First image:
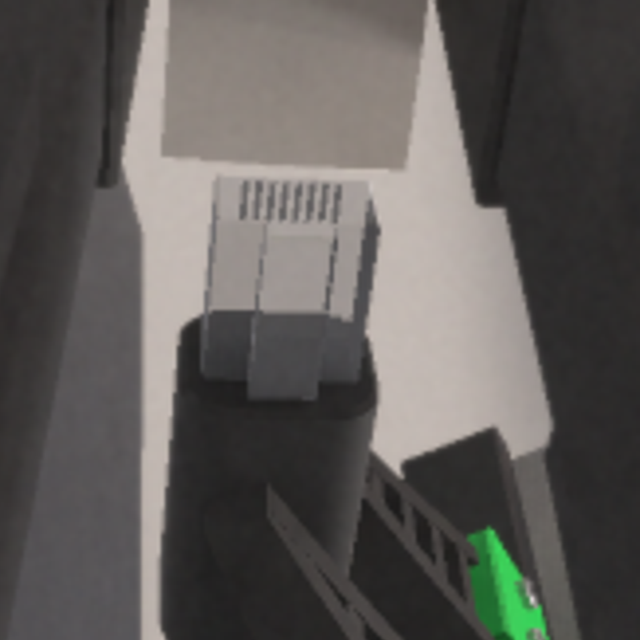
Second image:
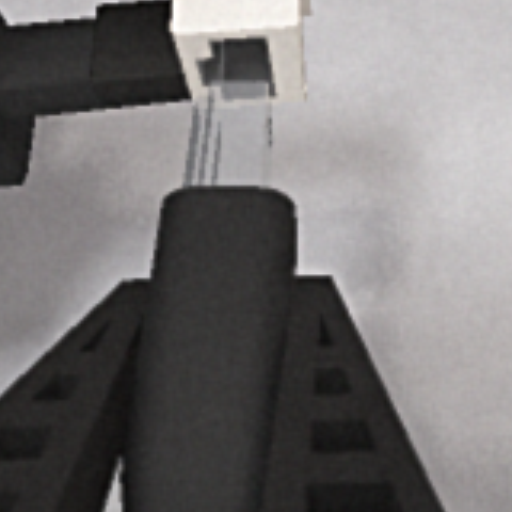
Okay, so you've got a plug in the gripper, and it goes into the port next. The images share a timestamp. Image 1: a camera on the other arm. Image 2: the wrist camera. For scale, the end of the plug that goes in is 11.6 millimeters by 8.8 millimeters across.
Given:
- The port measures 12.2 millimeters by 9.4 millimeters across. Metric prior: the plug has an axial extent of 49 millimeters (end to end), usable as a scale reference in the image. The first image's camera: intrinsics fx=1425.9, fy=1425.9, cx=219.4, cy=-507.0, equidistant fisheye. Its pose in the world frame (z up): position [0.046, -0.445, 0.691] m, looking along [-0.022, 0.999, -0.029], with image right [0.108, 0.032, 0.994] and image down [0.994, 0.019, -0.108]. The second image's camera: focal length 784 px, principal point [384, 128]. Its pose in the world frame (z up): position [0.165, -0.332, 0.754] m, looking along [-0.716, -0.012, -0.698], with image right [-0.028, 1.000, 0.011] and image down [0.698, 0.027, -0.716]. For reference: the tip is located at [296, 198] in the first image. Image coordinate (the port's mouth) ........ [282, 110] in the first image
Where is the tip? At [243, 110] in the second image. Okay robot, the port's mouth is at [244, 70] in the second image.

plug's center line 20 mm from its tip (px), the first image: [271, 406]
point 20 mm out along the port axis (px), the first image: [261, 322]
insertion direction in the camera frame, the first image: [0.06, -0.99, -0.12]
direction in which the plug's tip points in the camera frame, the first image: [0.07, -1.00, -0.04]
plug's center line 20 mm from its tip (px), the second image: [229, 259]
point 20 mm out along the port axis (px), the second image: [245, 202]
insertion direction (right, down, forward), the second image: [-0.11, -0.81, 0.58]
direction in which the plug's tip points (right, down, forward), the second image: [-0.03, -0.82, 0.58]
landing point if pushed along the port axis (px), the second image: [243, 61]
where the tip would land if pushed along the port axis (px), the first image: [305, 110]

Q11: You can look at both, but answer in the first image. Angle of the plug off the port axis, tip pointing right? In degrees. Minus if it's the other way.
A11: +0.3

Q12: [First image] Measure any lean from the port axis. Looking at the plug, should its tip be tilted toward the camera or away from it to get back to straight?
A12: toward

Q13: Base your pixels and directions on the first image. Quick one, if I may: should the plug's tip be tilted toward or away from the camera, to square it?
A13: Toward

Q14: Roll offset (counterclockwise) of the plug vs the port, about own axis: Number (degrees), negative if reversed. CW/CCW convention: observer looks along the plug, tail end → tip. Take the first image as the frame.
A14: -2.9

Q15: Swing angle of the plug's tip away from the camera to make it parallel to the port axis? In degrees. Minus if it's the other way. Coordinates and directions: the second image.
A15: +1.3
